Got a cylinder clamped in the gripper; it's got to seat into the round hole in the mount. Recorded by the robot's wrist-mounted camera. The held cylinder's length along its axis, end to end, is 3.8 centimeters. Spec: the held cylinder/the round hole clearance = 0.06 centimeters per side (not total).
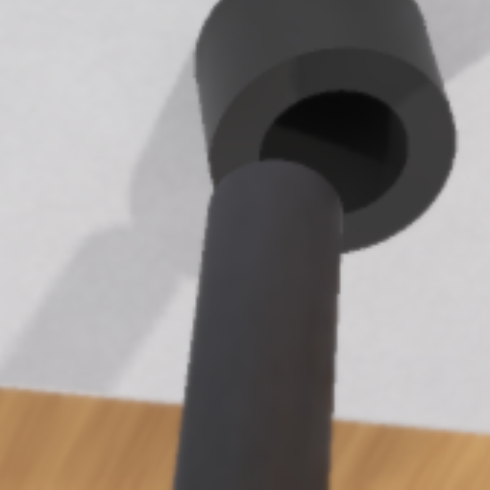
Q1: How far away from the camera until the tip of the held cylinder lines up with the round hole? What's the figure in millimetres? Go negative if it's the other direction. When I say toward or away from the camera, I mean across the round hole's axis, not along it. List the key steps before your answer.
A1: Tip at (275, 214), round hole at (334, 153)
Gap along the axis ≈ 7.0 mm
Pushed straight in, it lands at (260, 135)
Its miss has a component of 33.9 px toward the camera
Scale that way ≈ 15.1 px/mm
Offset = 33.9 / 15.1 = 2.2 mm
Answer: 2.2

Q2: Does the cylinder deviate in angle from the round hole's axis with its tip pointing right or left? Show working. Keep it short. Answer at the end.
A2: Tip at (275, 214)
10 mm back along its center line: (263, 349)
If it were straight, that would be at (298, 343)
The difference has a component of 36.1 px left
At about 21.06 px/mm, that's 36.1 / 21.06 = 1.7 mm
Its rear end leans asin(1.7 / 10) = 10° that way, so its tip points right
Answer: Right
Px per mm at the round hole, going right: 18.3
